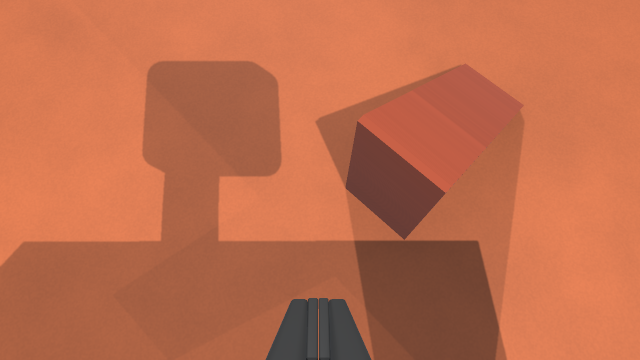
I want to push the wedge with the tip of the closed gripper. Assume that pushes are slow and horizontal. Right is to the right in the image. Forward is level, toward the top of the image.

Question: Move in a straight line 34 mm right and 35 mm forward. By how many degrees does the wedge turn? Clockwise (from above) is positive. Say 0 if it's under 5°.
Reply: -22
